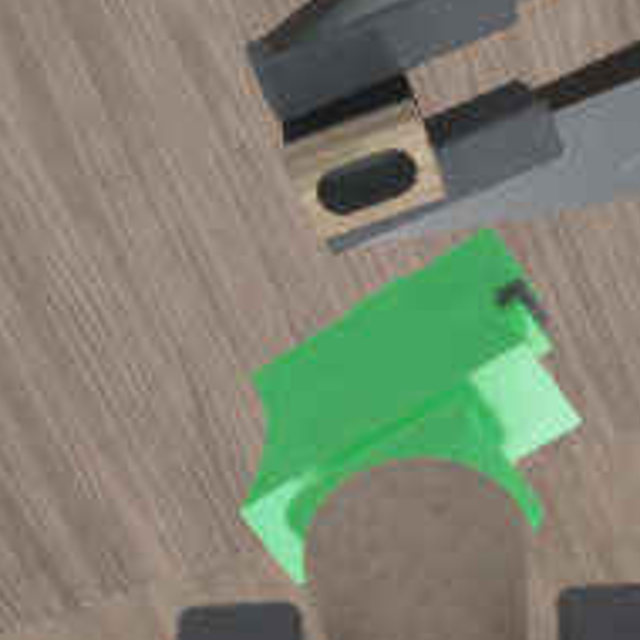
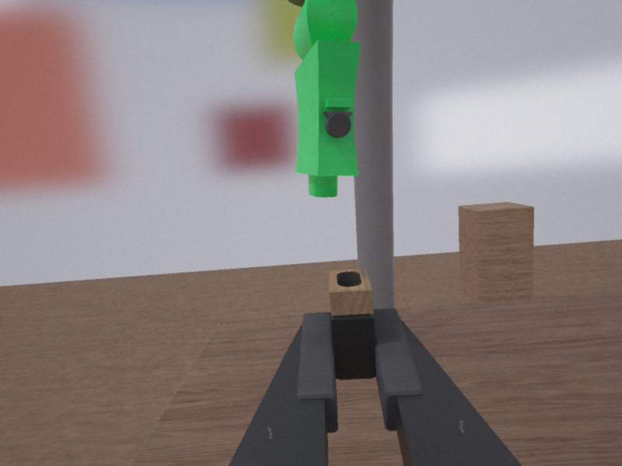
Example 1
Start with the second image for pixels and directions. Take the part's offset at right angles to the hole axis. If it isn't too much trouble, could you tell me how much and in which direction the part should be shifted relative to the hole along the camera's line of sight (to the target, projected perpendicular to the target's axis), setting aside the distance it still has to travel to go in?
1.2 mm toward the camera

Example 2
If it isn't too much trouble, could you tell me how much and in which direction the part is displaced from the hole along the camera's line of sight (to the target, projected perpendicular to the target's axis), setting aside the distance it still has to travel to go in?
1.2 mm away from the camera

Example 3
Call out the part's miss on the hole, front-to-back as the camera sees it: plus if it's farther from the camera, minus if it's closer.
+1.2 mm

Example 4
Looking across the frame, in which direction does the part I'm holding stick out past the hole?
To the left.

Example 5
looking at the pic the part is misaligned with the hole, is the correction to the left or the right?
to the right

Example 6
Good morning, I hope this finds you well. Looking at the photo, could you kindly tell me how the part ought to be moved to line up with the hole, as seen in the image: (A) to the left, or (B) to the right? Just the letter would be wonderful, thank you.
B

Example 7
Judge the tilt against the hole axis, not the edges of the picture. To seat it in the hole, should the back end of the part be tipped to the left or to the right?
left

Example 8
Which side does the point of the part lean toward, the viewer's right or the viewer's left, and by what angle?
The viewer's left, 4°

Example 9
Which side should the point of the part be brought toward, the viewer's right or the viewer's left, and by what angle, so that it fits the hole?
The viewer's right, 4°
